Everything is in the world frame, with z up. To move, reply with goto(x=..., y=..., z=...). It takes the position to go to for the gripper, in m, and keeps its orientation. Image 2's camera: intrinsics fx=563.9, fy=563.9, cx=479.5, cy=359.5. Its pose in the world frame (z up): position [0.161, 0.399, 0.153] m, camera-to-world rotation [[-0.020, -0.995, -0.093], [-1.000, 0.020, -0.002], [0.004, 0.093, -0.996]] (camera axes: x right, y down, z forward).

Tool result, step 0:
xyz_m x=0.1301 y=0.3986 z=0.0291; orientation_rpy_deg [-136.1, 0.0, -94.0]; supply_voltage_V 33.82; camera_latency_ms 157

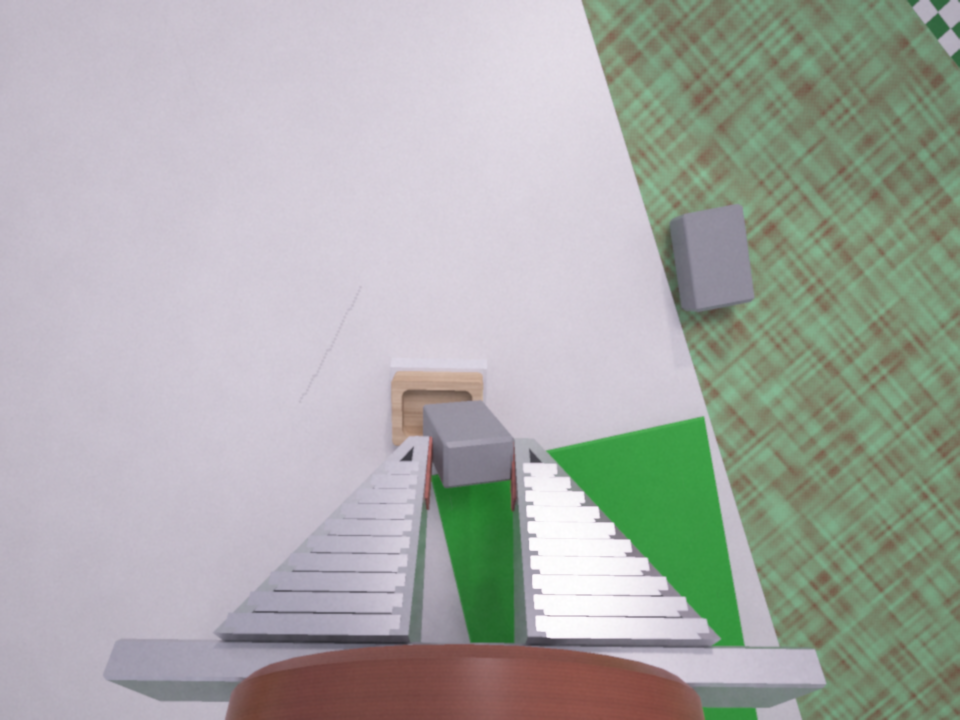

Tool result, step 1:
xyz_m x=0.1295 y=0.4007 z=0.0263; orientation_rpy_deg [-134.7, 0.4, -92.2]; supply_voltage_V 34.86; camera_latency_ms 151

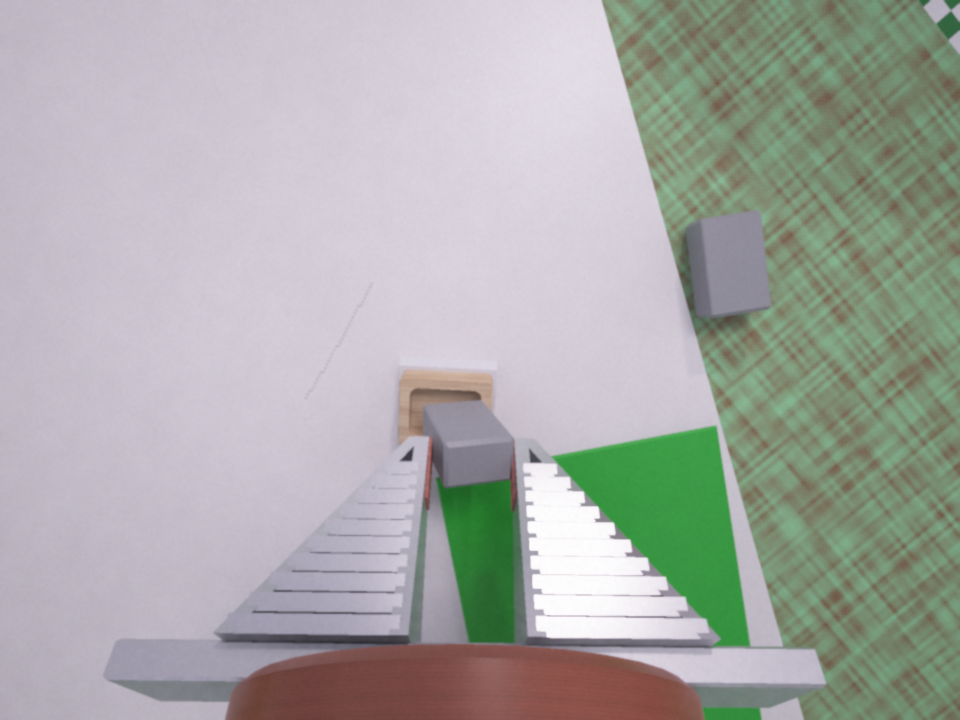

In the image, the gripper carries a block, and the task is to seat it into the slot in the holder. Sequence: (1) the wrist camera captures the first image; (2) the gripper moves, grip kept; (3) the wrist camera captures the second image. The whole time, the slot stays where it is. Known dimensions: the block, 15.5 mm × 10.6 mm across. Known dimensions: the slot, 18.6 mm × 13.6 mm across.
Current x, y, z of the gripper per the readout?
x=0.1295 y=0.4007 z=0.0263

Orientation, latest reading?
[-134.7, 0.4, -92.2]

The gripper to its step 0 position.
goto(x=0.1301, y=0.3986, z=0.0291)
